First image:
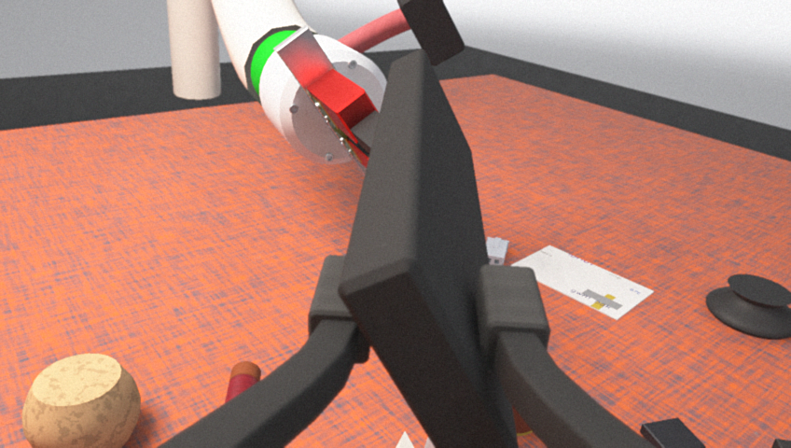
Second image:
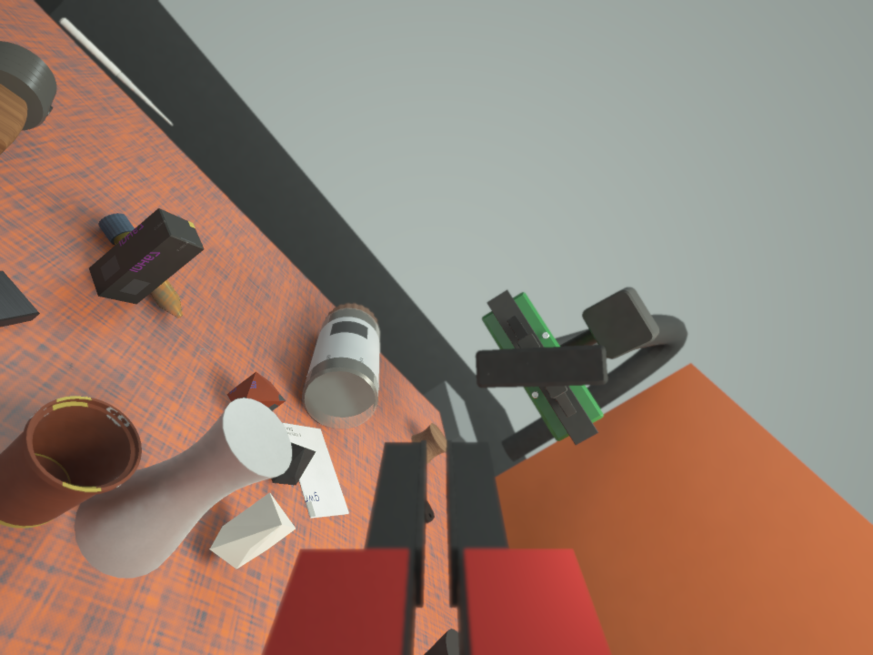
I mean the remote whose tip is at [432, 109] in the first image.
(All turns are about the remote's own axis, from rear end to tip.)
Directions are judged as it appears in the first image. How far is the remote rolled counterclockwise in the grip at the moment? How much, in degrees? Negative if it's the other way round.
28.7

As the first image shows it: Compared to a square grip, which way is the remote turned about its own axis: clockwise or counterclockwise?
Counterclockwise

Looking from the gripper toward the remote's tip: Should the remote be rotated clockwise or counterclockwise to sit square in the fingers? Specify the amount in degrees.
Clockwise, 28.7°

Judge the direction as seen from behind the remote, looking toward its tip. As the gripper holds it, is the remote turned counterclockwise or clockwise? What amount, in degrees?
Counterclockwise, 28.7°
